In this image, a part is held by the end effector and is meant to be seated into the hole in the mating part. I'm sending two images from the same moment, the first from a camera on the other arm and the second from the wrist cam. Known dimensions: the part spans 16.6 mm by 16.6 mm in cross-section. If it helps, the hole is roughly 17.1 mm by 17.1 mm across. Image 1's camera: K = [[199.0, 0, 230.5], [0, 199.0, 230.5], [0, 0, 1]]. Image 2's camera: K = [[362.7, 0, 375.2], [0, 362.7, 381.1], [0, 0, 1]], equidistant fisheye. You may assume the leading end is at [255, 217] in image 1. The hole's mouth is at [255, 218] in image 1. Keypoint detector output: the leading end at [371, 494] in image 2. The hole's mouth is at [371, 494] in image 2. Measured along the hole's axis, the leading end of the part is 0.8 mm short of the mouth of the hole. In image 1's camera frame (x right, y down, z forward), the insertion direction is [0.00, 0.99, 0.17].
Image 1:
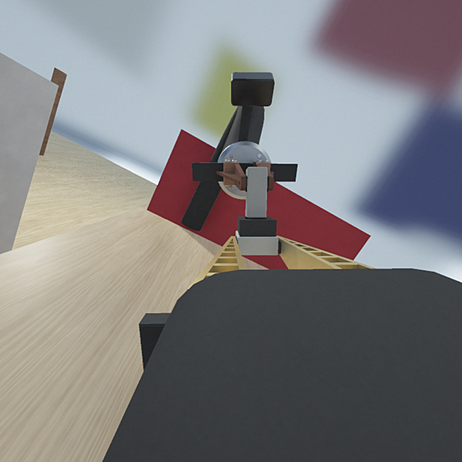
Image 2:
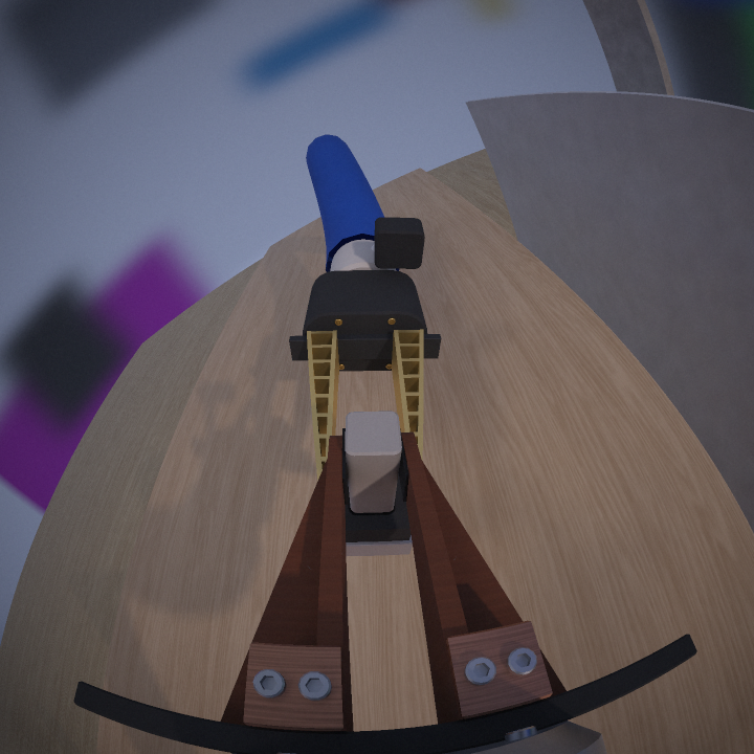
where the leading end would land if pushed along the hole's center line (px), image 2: [371, 495]
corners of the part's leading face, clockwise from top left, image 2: [352, 478], [389, 477], [392, 511], [352, 512]
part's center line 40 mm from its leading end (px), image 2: [372, 433]
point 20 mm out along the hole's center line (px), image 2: [371, 468]
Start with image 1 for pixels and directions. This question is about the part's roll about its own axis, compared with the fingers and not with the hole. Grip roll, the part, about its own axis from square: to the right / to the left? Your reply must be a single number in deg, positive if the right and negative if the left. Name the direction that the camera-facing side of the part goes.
-2
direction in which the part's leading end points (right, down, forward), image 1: [0.00, 0.99, 0.17]
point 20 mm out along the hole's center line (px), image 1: [256, 195]
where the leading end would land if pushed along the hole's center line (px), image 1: [255, 218]
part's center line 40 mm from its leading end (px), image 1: [256, 169]
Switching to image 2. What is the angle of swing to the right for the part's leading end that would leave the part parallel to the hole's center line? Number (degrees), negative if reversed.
0
